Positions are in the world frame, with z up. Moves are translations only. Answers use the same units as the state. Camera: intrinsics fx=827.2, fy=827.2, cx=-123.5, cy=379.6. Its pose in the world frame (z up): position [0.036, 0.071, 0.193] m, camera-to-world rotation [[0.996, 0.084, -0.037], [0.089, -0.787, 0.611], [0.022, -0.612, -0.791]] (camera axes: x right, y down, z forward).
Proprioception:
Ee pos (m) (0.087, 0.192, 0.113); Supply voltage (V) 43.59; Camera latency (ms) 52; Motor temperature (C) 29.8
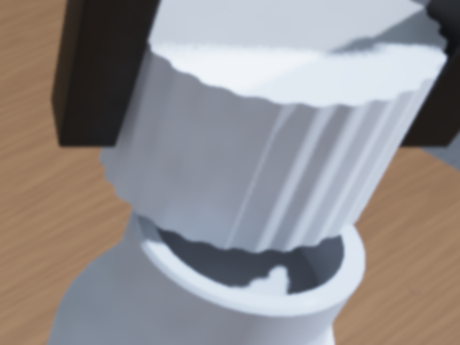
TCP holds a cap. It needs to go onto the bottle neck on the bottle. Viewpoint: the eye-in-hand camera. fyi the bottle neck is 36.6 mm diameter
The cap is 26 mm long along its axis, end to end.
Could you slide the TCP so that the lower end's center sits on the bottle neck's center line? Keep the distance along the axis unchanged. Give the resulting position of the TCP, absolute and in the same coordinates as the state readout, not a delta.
(0.088, 0.177, 0.113)

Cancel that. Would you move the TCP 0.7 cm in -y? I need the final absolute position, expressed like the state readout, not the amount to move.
(0.087, 0.185, 0.113)
